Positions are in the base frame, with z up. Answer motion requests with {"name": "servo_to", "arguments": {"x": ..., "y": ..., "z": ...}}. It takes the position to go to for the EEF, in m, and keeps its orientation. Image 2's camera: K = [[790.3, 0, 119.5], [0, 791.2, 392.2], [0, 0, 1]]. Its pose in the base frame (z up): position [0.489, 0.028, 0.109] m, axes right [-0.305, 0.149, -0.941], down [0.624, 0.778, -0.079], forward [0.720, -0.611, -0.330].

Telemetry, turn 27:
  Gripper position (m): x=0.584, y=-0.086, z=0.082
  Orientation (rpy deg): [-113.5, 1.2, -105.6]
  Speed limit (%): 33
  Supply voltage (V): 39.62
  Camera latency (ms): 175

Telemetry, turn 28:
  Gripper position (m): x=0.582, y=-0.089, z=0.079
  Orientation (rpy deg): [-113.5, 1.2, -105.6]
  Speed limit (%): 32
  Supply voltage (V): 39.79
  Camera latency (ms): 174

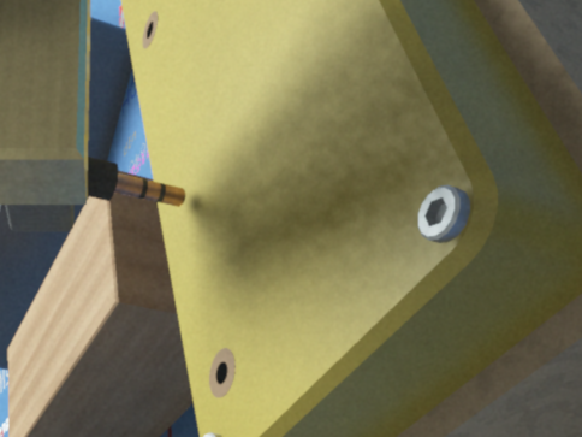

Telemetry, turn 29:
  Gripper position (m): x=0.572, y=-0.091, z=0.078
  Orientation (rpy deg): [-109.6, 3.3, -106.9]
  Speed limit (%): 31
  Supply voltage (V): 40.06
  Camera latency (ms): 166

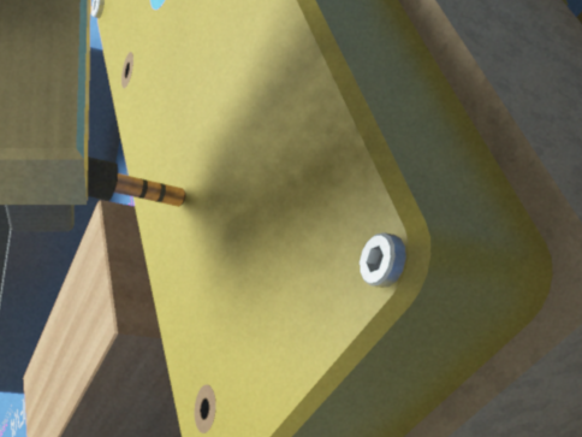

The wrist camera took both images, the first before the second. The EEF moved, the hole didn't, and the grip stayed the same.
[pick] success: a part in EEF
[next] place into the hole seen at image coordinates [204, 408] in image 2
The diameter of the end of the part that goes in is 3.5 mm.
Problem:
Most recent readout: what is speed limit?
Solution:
31%
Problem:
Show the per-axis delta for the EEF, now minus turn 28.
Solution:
x=-0.010, y=-0.002, z=-0.001
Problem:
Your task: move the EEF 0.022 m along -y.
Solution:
{"name": "servo_to", "arguments": {"x": 0.572, "y": -0.113, "z": 0.078}}
